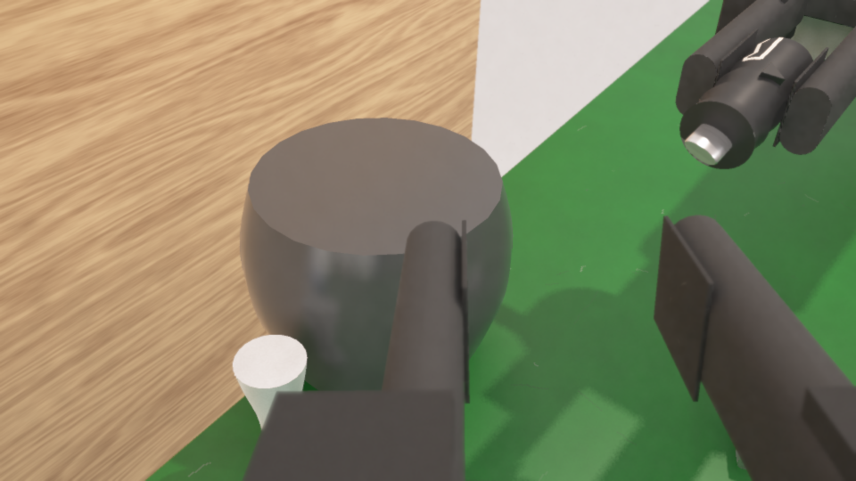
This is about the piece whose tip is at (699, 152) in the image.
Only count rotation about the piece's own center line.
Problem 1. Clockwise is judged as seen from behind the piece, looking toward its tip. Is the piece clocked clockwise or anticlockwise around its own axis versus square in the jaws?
Anticlockwise
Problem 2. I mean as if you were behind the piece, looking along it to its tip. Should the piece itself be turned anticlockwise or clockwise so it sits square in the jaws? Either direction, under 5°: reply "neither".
Clockwise
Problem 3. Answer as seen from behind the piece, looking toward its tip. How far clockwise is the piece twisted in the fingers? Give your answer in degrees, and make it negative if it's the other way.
-20
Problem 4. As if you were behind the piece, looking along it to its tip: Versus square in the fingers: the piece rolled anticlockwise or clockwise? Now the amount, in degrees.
Anticlockwise, 20°
